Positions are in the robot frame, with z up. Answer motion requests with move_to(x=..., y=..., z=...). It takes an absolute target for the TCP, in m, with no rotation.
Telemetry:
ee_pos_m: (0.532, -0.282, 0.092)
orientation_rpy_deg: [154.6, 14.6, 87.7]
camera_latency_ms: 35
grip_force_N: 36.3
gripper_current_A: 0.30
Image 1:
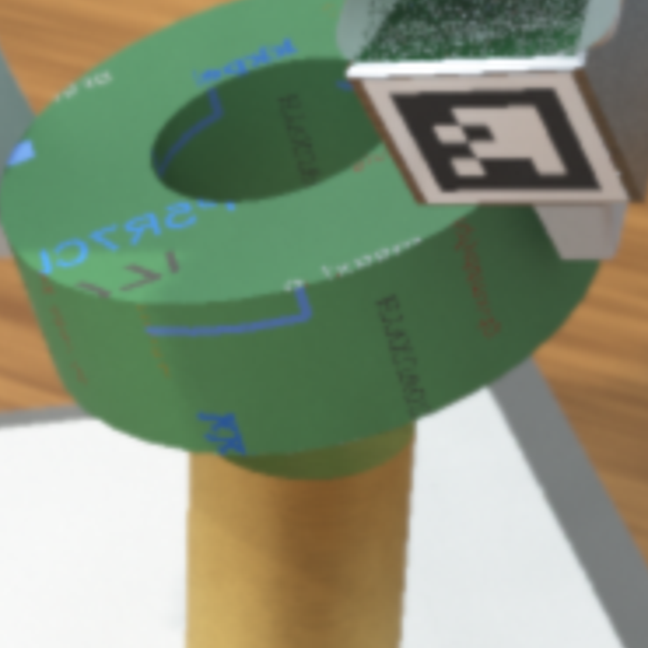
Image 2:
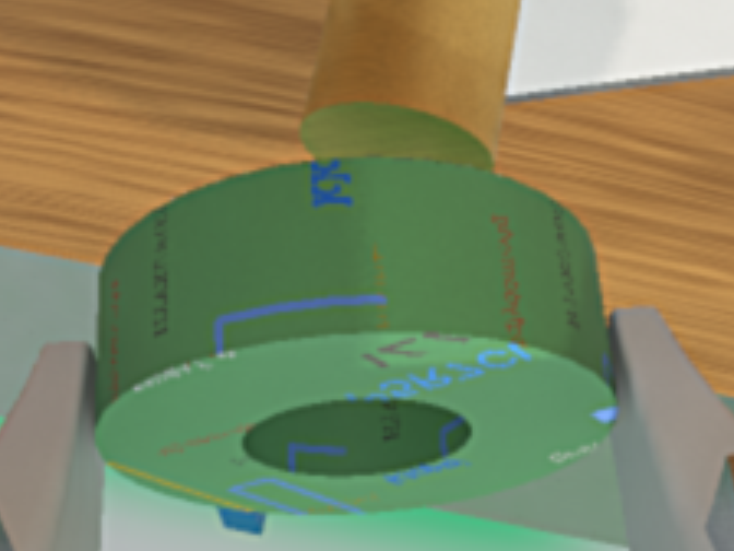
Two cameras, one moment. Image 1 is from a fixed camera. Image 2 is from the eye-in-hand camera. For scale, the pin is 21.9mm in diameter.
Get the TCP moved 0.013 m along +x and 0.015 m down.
move_to(x=0.545, y=-0.282, z=0.077)
